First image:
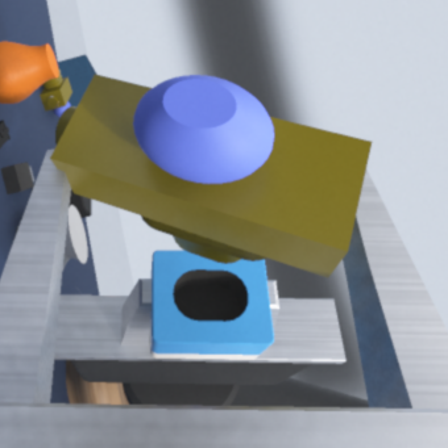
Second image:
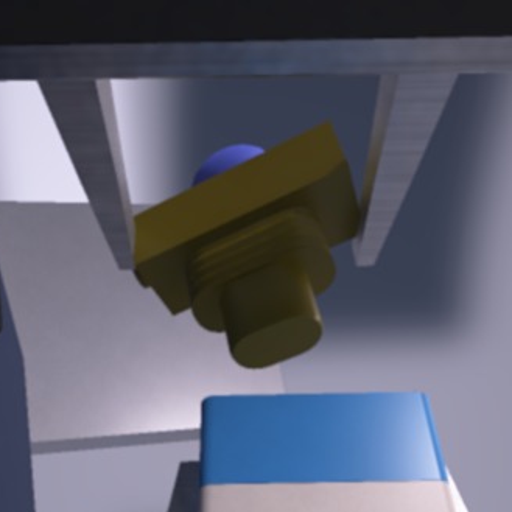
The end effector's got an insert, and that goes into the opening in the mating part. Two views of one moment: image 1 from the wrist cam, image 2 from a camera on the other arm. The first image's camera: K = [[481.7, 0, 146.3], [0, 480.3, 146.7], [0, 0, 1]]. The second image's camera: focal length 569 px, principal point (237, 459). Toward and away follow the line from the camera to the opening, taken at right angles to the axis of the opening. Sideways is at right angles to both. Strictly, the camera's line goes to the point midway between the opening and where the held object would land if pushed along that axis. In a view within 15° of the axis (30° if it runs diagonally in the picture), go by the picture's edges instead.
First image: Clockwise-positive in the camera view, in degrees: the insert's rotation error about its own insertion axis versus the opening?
21.6°
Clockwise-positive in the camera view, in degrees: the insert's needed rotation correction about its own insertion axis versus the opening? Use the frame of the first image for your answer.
-21.6°
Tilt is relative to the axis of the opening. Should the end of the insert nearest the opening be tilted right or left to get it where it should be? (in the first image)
left
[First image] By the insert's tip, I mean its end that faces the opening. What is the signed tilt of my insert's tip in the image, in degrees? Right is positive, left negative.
6.8°
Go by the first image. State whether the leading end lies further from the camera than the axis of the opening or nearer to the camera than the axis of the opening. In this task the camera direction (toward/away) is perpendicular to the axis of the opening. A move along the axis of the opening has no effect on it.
Further
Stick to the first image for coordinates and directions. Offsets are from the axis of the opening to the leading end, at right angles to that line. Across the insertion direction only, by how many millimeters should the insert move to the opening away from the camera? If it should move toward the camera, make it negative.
-5.0 mm
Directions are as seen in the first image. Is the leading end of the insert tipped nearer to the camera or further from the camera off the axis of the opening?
Further
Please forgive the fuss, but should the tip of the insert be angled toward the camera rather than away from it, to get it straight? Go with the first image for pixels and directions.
Yes
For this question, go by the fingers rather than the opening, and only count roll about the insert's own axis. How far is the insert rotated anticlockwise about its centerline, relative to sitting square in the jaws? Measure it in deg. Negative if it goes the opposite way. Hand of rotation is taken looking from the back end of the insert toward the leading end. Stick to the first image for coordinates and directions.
-21.2
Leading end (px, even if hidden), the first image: (211, 234)
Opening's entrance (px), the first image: (210, 294)
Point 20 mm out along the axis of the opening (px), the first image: (220, 273)
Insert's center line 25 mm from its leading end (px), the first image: (208, 197)
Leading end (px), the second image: (277, 344)
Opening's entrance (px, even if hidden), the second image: (306, 443)
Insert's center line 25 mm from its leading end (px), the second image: (255, 263)
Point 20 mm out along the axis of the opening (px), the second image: (298, 360)
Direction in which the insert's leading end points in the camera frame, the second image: [0.18, 0.87, -0.47]
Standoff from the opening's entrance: 31.1 mm
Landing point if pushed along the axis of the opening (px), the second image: (285, 464)
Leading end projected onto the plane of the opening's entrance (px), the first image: (198, 272)
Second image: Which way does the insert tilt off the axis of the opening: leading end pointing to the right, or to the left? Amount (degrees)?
Right, 8.7°
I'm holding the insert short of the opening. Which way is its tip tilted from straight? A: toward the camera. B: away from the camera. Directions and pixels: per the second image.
B
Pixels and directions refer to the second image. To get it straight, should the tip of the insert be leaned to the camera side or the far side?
Lean it 5.6° to the camera side.
